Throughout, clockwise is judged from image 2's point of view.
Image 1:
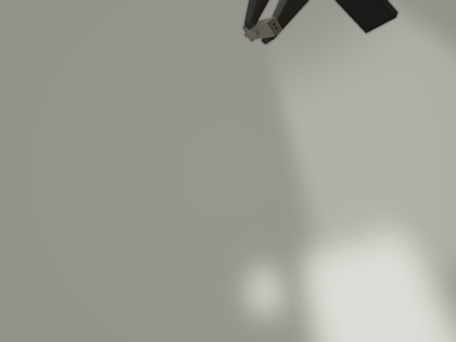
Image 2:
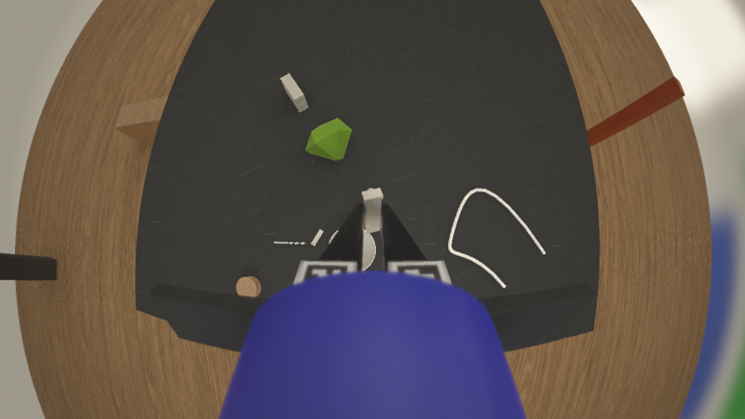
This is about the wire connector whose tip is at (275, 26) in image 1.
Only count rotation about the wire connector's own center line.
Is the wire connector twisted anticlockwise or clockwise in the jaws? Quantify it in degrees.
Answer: Anticlockwise, 16°
